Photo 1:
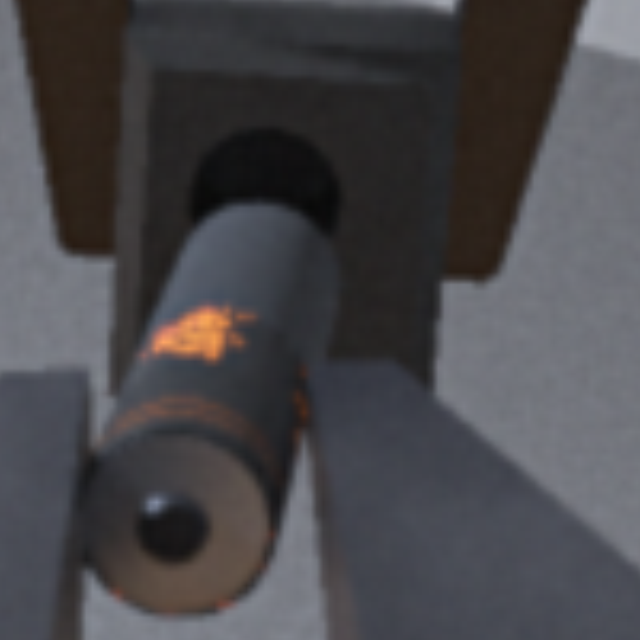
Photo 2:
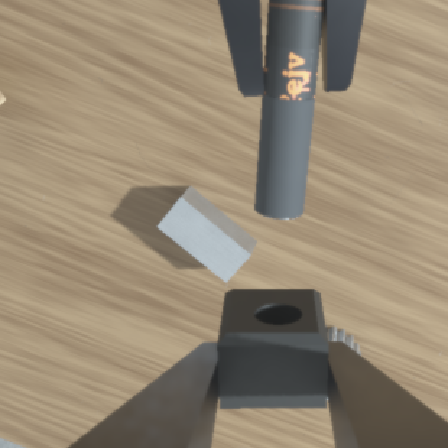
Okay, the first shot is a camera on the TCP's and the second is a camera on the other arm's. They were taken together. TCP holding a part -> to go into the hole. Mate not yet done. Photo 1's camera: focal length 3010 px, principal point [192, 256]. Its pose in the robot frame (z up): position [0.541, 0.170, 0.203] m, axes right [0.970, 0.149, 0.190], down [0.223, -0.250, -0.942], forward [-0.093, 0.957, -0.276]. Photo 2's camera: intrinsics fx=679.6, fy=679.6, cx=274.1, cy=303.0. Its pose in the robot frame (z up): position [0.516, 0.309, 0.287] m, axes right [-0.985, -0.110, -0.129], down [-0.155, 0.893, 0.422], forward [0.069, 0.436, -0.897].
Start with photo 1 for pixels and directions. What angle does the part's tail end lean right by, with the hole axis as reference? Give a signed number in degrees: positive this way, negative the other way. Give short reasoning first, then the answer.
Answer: Tip at [259, 280]
30 mm back along its center line: [206, 433]
If it were straight, that would be at [250, 437]
The difference has a component of 44.4 px left
At about 18.34 px/mm, that's 44.4 / 18.34 = 2.4 mm
Its tail end leans asin(2.4 / 30) = 5° that way, so its tip points right
Final answer: -5
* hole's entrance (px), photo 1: [265, 202]
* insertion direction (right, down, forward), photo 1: [0.04, -0.28, 0.96]
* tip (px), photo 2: [278, 212]
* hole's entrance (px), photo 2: [278, 314]
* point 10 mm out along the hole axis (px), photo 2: [278, 273]
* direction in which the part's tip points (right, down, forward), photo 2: [-0.08, 0.90, 0.42]
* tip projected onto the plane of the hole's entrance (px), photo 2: [278, 316]
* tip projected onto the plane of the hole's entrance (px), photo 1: [265, 183]
